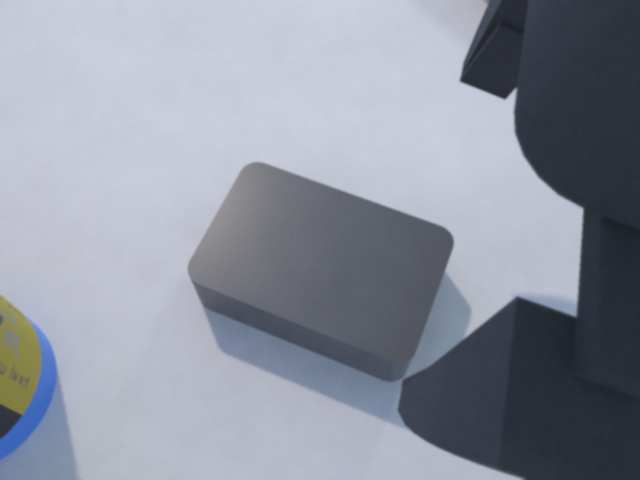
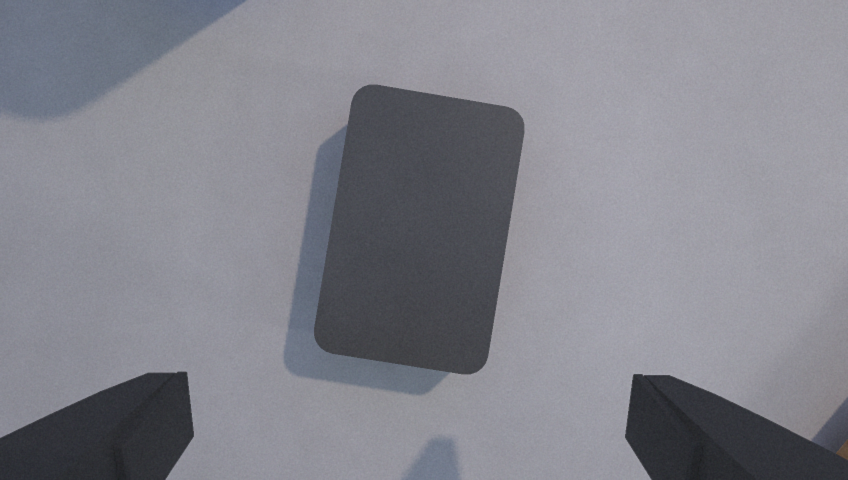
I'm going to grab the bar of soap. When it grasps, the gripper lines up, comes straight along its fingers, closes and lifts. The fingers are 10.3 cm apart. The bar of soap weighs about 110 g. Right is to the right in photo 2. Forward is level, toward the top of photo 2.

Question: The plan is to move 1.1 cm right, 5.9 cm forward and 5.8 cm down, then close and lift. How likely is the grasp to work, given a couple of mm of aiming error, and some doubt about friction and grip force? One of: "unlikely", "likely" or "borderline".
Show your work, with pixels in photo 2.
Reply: Open fingertips: (293, 180) and (589, 184)
Their height above the table: 1.5 cm
Way in: clear.
The fingers overlap it by 1.4 cm from their tips.
Width at the pads: 6.1 cm
Once gripped, the pads press on it about 10° from head-on.
Weight: about 110 g
Center of mass: (419, 230)
The pads can hold that.
Answer: likely

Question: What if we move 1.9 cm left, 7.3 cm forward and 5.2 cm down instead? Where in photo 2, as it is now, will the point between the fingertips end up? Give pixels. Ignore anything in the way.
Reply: (356, 139)

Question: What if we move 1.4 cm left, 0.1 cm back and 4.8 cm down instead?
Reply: (367, 362)

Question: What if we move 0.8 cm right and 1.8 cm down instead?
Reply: (441, 384)

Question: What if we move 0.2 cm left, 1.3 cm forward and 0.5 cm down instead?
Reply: (404, 347)

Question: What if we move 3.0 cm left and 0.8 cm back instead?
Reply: (282, 437)

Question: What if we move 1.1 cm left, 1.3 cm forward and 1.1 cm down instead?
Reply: (370, 342)
